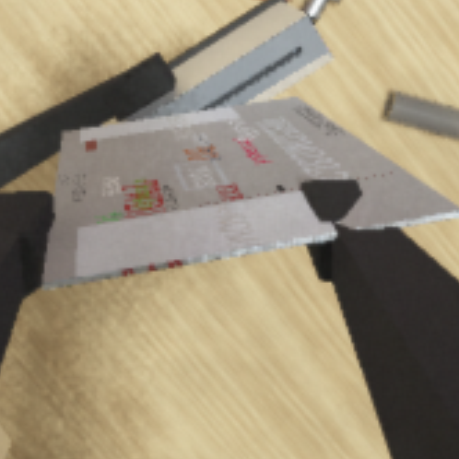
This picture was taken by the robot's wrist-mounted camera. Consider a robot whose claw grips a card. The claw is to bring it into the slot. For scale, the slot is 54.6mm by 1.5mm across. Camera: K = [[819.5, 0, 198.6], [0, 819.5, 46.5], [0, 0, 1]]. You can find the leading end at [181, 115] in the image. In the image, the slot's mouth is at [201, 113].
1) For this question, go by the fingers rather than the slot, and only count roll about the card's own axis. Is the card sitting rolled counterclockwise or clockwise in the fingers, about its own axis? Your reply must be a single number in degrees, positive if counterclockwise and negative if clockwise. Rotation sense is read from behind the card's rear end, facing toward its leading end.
5.4
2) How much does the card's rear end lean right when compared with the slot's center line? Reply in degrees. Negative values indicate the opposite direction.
3.4
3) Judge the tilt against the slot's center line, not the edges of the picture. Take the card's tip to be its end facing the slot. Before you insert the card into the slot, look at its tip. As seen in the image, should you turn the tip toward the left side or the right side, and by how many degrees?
The right side, 3.4 degrees
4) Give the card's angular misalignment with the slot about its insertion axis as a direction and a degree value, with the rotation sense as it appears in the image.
clockwise 25.2 deg
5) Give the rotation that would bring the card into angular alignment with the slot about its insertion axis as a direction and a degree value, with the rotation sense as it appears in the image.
anticlockwise 25.2 deg
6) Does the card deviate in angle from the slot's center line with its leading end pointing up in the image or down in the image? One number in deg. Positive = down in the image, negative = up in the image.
1.9
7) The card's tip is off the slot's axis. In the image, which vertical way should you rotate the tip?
Up
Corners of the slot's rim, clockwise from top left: [103, 172], [296, 49], [300, 54], [106, 177]
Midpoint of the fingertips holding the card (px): [177, 211]
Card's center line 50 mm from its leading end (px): [215, 173]
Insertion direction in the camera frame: [-0.08, -0.15, 0.99]
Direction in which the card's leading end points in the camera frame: [-0.13, -0.11, 0.98]
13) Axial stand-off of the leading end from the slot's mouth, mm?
Hard to tell when looking along the axis: about 0 to 10 mm. A side view would help.
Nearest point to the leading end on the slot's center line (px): [202, 115]
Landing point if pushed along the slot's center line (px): [181, 113]
